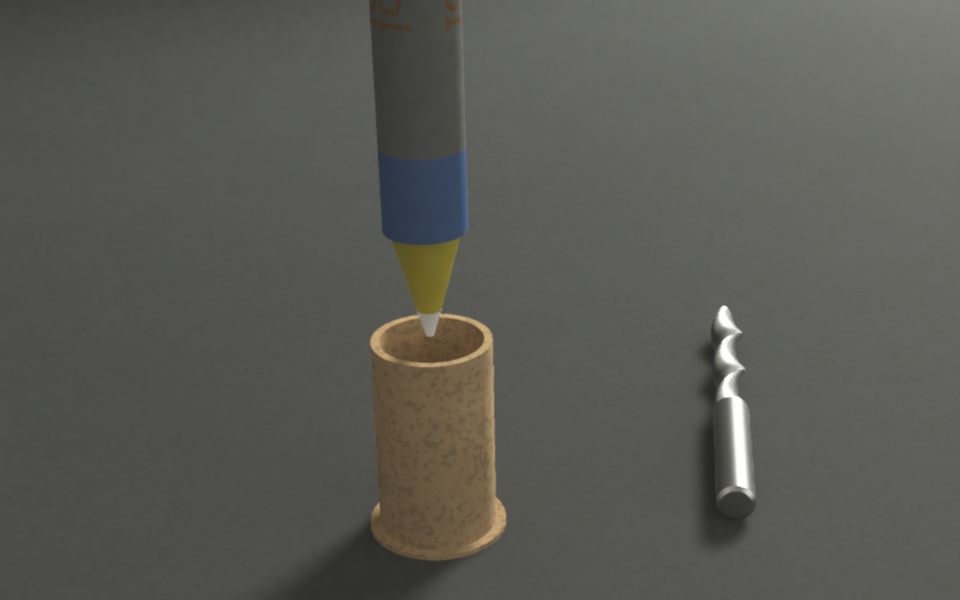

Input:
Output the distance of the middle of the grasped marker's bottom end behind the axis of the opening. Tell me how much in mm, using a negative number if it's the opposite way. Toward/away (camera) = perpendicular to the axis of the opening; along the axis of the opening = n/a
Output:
-1.9

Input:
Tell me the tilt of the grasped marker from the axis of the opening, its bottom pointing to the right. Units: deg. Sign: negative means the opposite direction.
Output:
0.2
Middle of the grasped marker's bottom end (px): (430, 334)
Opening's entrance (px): (431, 339)
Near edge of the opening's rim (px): (432, 362)
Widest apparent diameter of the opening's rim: 106 px
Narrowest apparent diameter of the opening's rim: 46 px
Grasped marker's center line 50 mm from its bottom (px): (418, 74)
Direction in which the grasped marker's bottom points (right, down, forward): [0.02, 0.91, 0.41]
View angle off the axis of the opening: 64.3°
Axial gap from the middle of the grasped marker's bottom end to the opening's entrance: 1.8 mm
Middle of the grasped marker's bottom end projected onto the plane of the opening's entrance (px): (430, 343)
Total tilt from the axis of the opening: 0.3°
